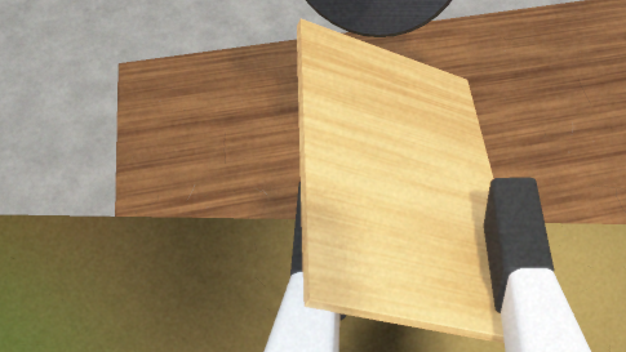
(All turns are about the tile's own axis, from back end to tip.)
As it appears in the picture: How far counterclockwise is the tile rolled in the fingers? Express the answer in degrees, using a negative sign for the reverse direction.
-28

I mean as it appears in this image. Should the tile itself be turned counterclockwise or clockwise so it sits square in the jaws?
Counterclockwise

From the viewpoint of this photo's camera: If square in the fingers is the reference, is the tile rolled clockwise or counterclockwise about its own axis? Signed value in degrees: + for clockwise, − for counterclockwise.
28

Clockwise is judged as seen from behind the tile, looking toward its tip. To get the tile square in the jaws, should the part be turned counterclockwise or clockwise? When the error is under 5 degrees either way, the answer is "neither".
Counterclockwise
